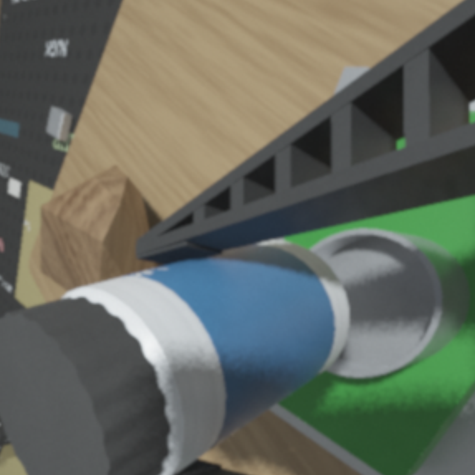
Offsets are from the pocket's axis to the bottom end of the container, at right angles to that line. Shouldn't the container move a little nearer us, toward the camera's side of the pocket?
Yes
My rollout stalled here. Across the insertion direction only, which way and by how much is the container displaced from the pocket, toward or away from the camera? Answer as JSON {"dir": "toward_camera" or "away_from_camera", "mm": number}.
{"dir": "away_from_camera", "mm": 6.3}
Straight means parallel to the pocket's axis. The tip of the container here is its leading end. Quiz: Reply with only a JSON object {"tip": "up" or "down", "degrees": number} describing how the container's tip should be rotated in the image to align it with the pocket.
{"tip": "down", "degrees": 11}
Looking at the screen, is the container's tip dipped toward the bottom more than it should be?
No
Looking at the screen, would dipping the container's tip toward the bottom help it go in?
Yes
